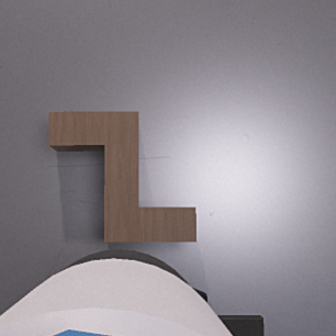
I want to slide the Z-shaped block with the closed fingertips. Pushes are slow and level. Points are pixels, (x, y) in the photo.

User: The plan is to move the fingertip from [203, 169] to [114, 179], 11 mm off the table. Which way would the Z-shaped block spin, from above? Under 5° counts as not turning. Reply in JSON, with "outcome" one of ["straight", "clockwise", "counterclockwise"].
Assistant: {"outcome": "straight"}
